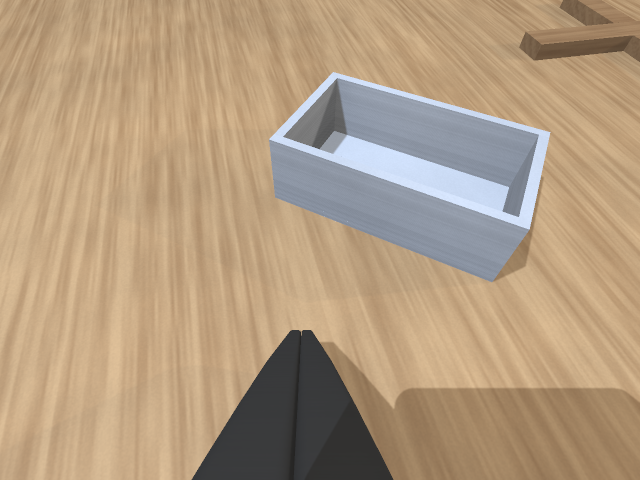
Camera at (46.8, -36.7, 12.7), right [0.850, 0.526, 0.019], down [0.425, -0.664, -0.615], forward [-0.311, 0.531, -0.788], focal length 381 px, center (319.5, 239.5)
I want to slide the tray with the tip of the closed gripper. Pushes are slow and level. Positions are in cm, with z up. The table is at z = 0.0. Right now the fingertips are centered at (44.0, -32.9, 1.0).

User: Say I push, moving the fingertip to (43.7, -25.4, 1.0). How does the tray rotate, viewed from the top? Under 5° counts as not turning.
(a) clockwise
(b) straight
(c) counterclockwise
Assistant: b

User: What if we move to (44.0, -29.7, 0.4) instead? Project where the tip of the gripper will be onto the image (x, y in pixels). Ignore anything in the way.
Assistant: (348, 286)

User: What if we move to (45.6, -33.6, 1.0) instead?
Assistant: (330, 398)
